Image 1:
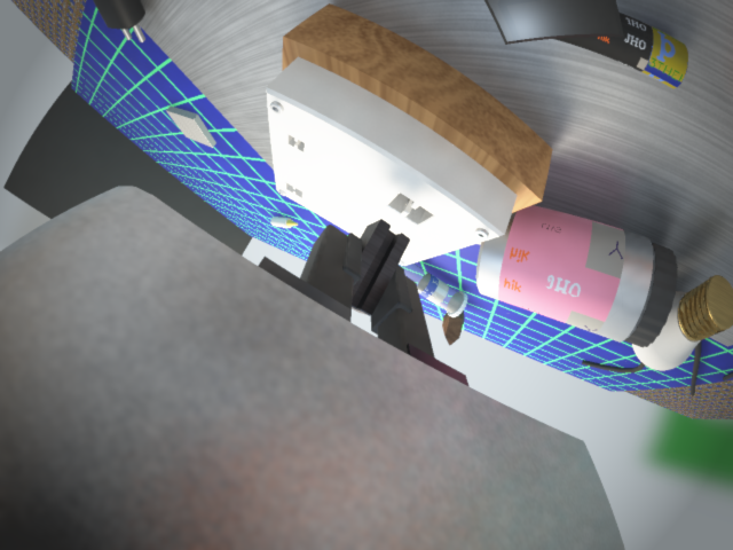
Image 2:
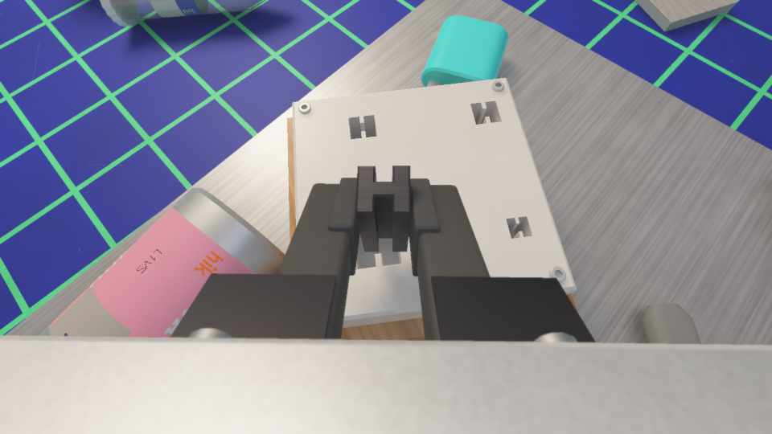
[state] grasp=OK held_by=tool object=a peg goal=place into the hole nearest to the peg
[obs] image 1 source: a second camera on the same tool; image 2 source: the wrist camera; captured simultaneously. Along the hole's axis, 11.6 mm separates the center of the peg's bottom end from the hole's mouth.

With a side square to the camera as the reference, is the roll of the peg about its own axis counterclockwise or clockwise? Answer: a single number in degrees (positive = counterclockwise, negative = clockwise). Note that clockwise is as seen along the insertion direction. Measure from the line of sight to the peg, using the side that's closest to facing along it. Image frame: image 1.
-17.6

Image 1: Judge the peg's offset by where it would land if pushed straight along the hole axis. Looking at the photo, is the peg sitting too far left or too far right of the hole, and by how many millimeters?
Too far left, 3.2 mm

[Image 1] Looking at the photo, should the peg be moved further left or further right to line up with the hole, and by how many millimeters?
Further right, 3.2 mm

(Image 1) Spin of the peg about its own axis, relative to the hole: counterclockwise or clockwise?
clockwise

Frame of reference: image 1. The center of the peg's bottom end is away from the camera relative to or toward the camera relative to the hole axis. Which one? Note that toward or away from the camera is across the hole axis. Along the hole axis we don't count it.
toward

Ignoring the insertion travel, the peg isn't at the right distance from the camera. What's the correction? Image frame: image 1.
Move it farther from the camera.
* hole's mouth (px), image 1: (409, 210)
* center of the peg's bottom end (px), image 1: (388, 231)
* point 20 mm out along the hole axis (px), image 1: (385, 255)
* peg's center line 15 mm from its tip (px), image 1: (369, 266)
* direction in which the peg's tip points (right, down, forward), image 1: [0.46, -0.87, 0.19]
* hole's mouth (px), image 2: (377, 245)
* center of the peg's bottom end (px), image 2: (385, 232)
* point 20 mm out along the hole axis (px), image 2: (374, 223)
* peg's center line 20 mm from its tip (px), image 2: (384, 206)
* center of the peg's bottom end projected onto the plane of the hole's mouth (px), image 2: (386, 244)
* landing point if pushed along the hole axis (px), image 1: (402, 205)

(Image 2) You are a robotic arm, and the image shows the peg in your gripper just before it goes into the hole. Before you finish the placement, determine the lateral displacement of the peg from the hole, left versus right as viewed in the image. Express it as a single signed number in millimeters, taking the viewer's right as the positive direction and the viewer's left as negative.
+3.3 mm

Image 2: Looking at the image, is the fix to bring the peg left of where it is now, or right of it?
The fix is to bring it left.
